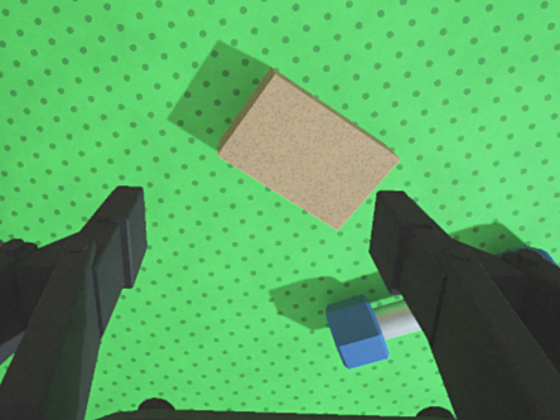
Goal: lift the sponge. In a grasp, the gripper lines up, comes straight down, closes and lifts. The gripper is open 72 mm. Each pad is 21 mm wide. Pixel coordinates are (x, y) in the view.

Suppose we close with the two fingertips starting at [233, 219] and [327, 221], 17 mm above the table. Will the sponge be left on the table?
Yes
